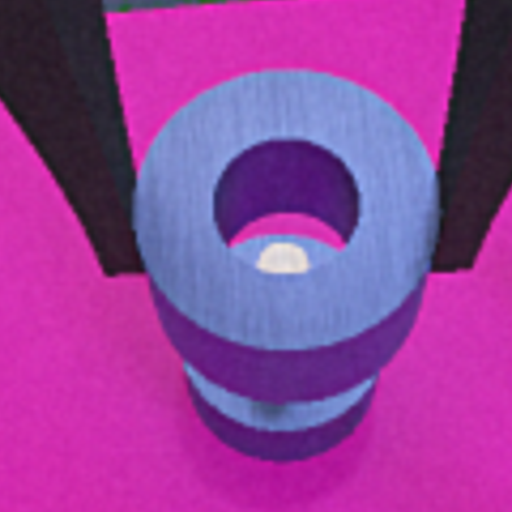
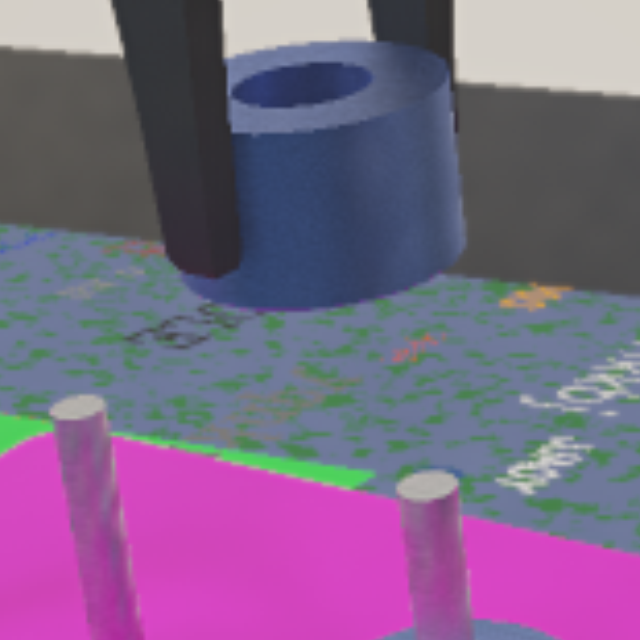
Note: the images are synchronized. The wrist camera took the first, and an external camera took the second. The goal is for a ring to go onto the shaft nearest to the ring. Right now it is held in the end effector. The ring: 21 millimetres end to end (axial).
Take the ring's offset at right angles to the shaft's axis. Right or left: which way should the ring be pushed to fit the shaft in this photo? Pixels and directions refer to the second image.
It should be pushed to the right.
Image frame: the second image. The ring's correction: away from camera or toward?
Toward the camera.
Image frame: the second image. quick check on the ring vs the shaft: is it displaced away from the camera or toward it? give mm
away from the camera, 7.9 mm
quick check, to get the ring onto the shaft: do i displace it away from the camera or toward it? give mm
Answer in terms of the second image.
toward the camera, 7.9 mm
